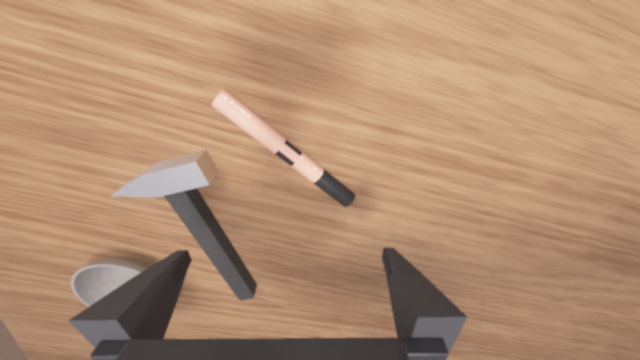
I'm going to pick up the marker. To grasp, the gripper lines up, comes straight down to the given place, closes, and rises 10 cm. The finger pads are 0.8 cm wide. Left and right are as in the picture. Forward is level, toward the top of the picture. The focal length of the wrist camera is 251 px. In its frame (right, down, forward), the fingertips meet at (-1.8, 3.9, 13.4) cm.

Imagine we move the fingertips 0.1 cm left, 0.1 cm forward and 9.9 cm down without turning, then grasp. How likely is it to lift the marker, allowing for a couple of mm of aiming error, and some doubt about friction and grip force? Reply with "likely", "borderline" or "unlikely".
borderline

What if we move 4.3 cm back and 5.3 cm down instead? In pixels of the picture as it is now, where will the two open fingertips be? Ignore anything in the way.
(233, 240) and (361, 239)

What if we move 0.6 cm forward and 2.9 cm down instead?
(208, 212) and (373, 209)

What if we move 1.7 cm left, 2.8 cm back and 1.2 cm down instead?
(183, 270) and (345, 268)

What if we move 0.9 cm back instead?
(194, 266) and (380, 264)

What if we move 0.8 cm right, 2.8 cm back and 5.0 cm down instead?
(238, 230) and (373, 228)
